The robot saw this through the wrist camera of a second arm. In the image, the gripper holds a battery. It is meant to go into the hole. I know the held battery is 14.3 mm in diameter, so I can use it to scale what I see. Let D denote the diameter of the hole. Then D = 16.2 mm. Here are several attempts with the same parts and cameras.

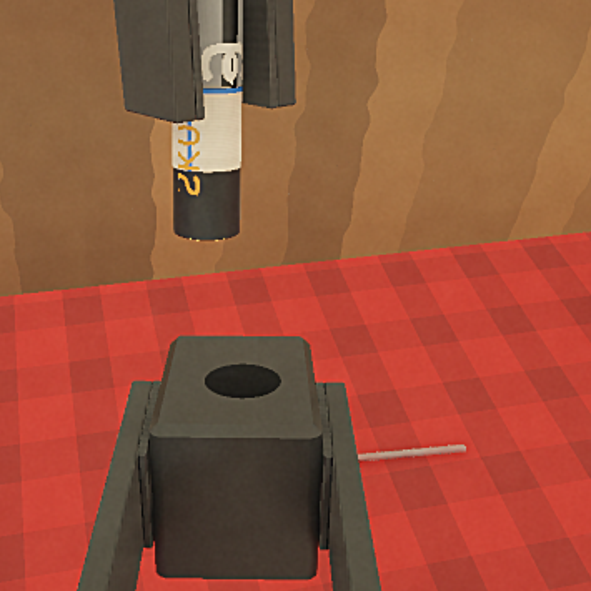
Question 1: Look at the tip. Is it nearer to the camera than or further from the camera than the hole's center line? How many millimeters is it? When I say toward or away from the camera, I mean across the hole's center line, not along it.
14.6 mm further
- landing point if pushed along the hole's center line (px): (208, 352)
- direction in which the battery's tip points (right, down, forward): [-0.01, 0.95, 0.32]

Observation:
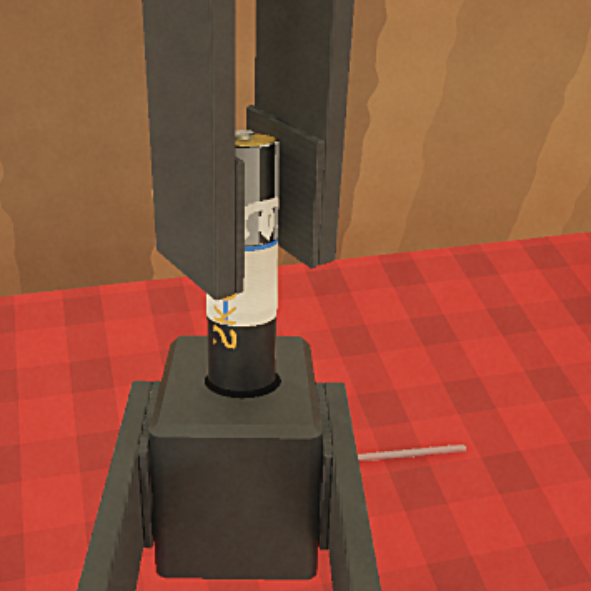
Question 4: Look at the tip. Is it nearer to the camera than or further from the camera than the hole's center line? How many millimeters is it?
0.0 mm
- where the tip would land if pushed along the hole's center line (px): (241, 380)
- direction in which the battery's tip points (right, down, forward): [0.00, 0.94, 0.34]

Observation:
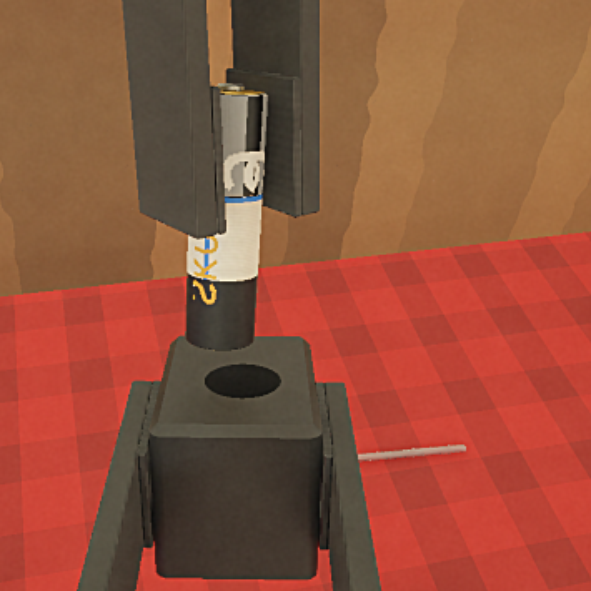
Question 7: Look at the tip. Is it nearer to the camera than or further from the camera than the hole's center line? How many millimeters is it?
0.1 mm nearer
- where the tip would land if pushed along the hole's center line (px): (220, 380)
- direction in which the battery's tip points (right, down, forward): [-0.05, 0.96, 0.28]

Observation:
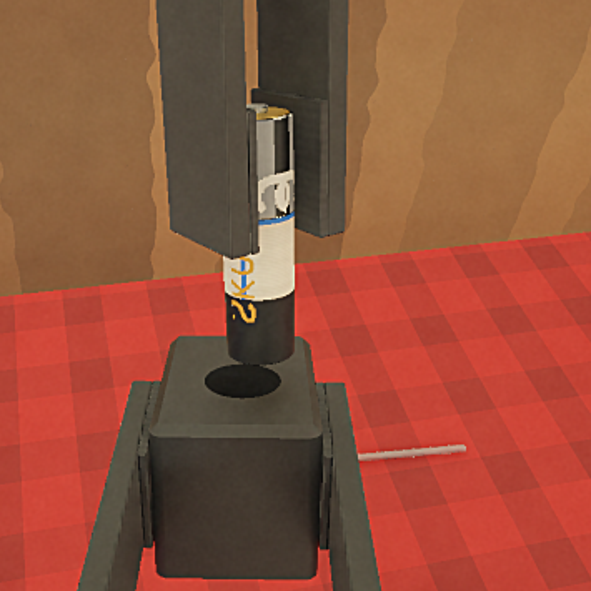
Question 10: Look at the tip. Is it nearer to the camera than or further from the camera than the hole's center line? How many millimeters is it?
2.6 mm further
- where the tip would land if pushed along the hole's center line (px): (260, 375)
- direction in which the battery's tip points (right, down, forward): [0.03, 0.93, 0.36]

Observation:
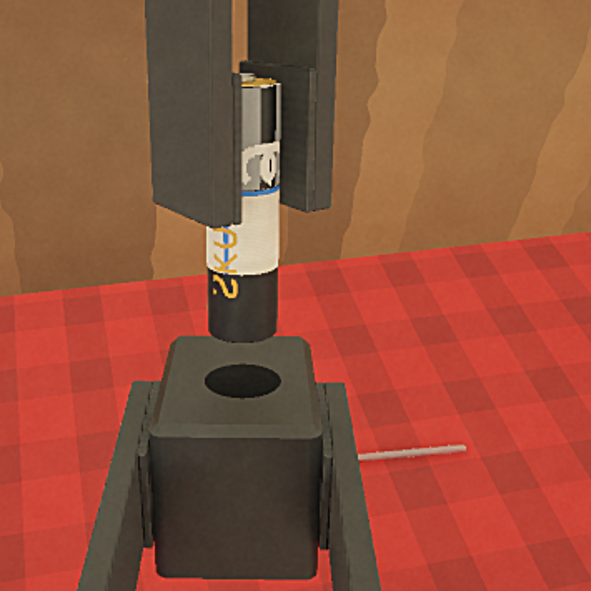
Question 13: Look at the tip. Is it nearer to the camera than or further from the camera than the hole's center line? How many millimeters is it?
0.0 mm
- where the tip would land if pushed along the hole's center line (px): (242, 380)
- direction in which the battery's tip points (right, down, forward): [0.00, 0.94, 0.34]

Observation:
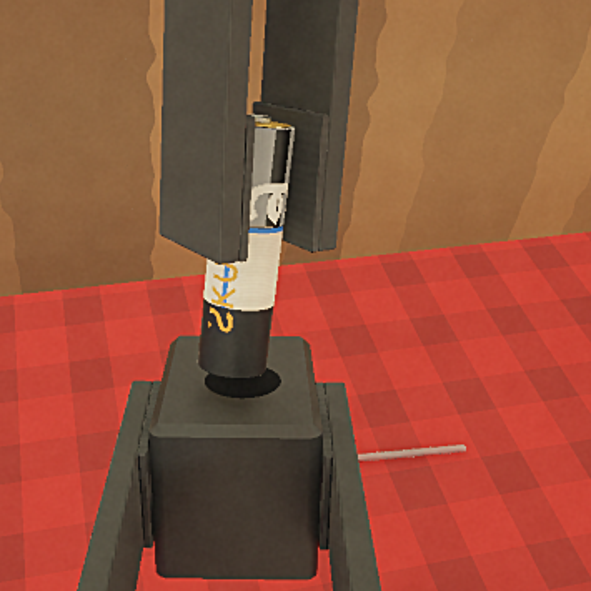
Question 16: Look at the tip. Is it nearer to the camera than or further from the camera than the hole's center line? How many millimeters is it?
1.5 mm nearer
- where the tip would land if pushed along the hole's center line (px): (231, 383)
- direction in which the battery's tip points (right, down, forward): [-0.10, 0.96, 0.27]
